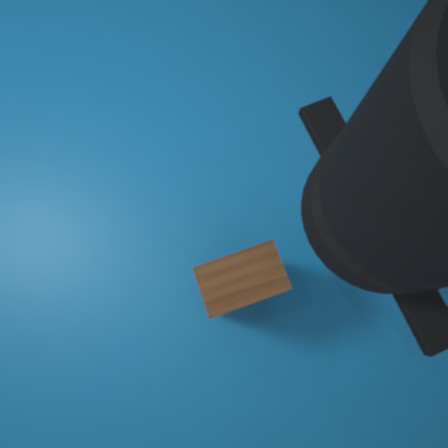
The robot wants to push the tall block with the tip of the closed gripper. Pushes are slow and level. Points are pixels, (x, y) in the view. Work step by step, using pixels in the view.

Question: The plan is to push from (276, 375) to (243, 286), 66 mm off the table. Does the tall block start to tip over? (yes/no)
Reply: Center of mass: (239, 282)
The push is 66 mm up, and the edge of the base is 14 mm past the center of mass.
Tipping takes table friction over about 0.2, and most tables have more.
Answer: yes
